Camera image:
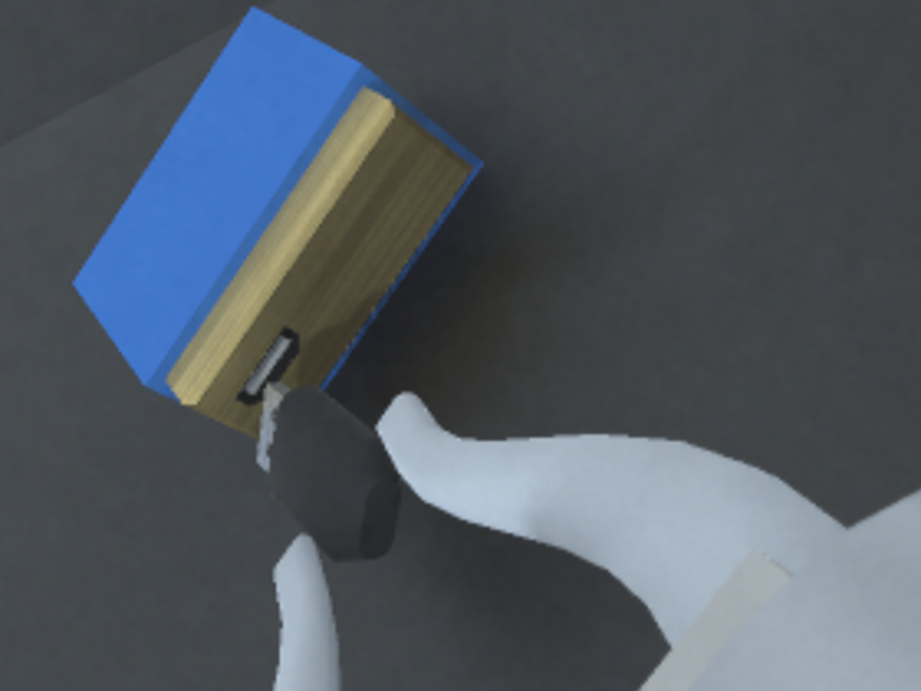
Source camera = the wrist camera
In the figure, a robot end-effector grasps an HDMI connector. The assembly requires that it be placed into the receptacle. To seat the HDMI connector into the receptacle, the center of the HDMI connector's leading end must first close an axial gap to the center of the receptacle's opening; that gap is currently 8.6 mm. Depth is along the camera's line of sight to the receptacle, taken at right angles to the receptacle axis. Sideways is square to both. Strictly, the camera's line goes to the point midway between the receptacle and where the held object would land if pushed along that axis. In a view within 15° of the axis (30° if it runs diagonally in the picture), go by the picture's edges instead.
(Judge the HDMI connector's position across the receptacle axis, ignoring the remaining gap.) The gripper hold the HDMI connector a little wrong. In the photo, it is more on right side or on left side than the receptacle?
Left side
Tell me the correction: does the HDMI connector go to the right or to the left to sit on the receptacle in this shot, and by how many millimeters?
To the right, 5.5 millimeters
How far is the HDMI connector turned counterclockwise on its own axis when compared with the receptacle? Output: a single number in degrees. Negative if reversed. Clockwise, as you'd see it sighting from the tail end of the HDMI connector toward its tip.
+28
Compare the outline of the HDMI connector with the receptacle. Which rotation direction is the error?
Counterclockwise
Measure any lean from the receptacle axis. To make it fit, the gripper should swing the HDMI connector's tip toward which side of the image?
Right
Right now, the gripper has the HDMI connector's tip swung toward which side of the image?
Left
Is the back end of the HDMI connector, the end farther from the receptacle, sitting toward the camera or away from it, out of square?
Toward the camera
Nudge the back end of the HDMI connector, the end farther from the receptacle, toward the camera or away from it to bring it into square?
Away from it
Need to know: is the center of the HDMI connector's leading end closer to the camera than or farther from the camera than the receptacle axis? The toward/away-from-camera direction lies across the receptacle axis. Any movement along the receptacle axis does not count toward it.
farther
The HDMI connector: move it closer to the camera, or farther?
Closer
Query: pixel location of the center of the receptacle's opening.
[271, 368]
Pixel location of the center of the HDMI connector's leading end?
[273, 421]
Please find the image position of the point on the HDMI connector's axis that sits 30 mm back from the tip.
[359, 502]
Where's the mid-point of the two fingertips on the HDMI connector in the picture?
[345, 486]
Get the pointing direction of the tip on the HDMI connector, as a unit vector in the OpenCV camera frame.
[-0.45, -0.37, 0.81]
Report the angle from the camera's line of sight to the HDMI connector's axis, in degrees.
34°
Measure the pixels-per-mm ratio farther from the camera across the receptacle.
4.7
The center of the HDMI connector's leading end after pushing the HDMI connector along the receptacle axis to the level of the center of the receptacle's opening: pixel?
[252, 396]
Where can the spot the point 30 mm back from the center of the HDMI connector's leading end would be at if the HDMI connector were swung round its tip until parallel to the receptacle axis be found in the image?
[358, 522]
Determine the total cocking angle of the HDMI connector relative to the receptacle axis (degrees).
7°
